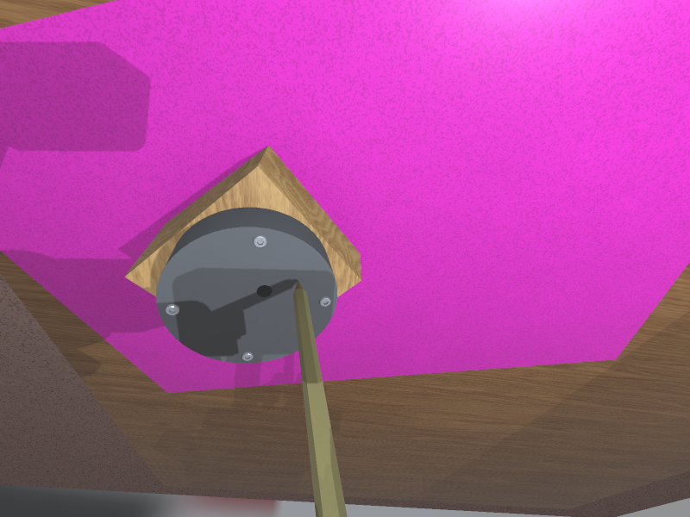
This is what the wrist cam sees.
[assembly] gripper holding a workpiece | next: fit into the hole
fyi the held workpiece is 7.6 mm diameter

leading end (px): (297, 280)
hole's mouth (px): (264, 291)
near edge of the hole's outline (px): (263, 285)
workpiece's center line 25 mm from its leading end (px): (301, 303)
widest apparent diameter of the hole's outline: 15 px
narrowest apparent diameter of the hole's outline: 12 px
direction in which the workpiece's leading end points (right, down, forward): [-0.20, -0.42, 0.88]
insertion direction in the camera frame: [-0.21, -0.52, 0.83]
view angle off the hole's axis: 37 degrees
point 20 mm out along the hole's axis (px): (264, 314)
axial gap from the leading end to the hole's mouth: 0.2 mm

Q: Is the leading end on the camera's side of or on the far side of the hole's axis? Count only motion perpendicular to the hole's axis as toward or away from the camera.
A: camera's side

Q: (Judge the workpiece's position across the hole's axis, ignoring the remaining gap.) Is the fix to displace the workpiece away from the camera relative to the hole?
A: Yes

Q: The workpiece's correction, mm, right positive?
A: -19.8 mm

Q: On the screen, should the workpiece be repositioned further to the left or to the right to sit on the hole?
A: It should be repositioned further to the left.

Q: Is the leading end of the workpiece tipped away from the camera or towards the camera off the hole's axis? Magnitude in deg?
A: 6 degrees away

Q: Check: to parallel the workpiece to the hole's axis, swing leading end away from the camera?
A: no

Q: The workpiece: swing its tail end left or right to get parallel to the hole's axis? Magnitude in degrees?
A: 1 degree right
